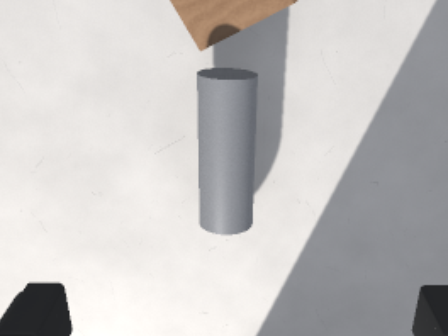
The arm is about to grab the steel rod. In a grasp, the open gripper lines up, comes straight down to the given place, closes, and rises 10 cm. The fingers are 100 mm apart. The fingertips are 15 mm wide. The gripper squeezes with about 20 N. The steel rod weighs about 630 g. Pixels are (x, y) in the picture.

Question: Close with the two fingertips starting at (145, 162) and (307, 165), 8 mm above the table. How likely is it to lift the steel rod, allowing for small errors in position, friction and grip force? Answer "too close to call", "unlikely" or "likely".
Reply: likely
